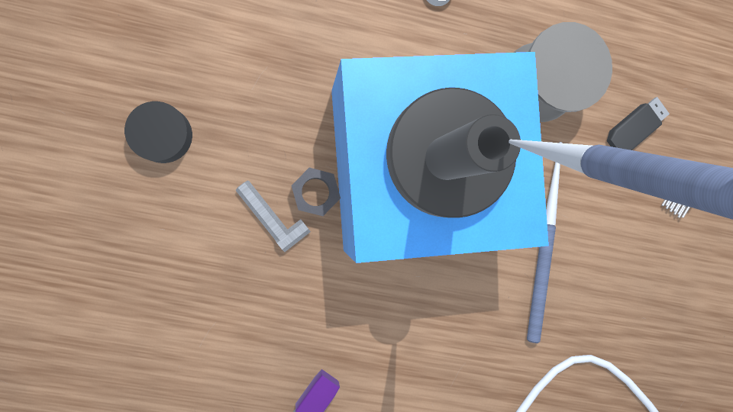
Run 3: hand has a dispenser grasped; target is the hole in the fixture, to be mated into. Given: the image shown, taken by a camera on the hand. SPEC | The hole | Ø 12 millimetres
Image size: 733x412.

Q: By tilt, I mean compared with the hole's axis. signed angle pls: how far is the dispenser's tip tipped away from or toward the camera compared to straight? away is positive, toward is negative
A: +4.2°

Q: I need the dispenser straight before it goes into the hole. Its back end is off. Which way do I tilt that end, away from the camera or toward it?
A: Away from the camera.

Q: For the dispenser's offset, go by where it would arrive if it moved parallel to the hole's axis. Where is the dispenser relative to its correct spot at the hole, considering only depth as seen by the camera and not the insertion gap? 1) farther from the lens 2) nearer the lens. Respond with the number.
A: 1

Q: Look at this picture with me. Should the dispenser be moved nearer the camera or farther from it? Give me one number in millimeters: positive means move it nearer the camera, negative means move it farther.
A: +3.2 mm

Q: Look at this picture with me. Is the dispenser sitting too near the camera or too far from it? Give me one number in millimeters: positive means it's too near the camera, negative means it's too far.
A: -3.2 mm

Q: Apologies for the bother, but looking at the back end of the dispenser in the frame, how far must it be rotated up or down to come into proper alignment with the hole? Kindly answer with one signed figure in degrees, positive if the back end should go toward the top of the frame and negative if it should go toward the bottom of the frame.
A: +11.4°

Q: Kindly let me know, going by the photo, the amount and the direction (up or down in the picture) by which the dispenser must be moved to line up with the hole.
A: Up, 1.3 mm

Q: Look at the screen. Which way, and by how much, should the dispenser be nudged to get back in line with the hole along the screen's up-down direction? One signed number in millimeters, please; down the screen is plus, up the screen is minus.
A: -1.3 mm
